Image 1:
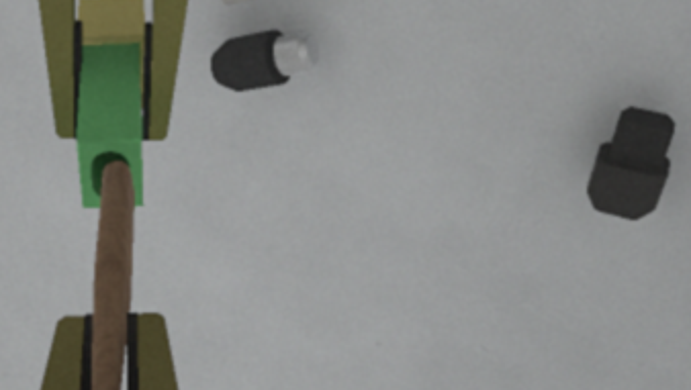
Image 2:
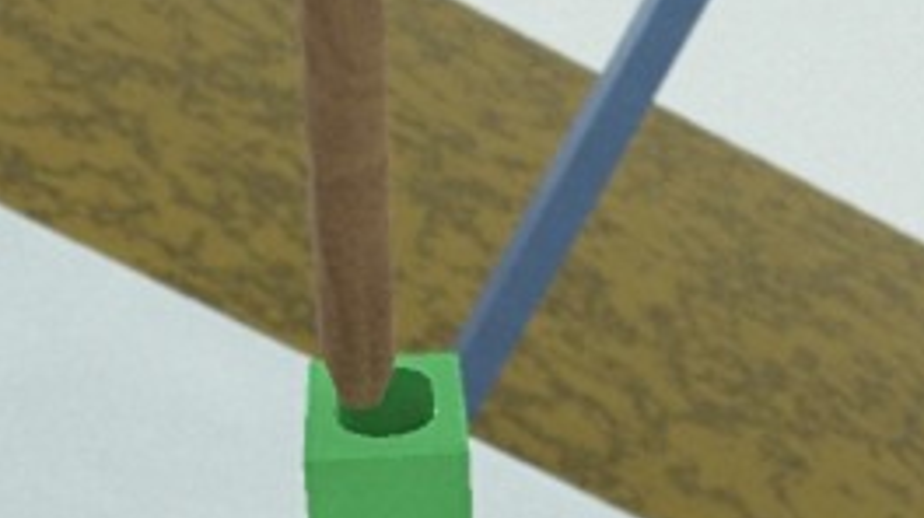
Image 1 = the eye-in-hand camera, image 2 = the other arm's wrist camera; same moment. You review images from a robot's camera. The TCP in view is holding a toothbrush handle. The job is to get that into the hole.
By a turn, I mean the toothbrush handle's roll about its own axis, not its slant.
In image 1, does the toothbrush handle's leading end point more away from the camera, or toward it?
Away
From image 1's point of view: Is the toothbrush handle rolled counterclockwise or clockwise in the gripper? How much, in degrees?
7° counterclockwise
